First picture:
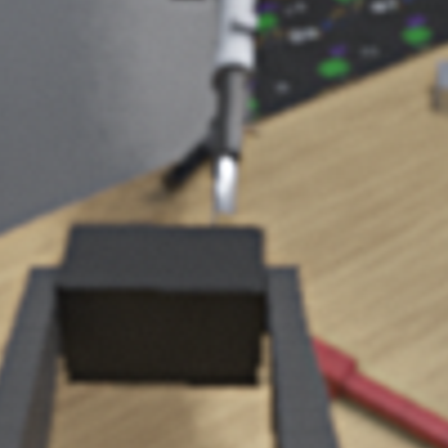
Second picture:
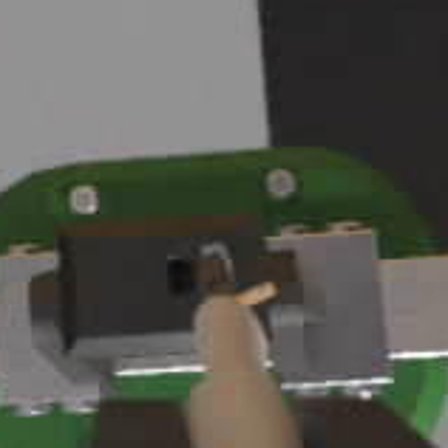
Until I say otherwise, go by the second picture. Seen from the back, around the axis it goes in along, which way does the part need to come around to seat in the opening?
Clockwise

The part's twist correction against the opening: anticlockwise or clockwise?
The twist correction is clockwise.

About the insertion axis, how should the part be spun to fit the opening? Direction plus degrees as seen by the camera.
CW 20°

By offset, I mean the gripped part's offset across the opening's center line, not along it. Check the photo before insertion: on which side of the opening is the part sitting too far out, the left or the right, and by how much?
The right, 4.4 mm

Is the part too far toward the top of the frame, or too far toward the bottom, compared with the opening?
Too far toward the top

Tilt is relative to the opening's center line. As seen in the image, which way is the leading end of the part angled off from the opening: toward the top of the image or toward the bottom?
top

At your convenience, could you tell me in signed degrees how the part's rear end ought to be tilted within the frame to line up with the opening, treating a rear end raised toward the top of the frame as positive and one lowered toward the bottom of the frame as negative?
+20°

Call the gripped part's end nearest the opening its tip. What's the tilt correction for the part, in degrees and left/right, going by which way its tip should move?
2° right

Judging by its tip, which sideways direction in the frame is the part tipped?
Left

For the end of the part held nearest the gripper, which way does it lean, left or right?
right
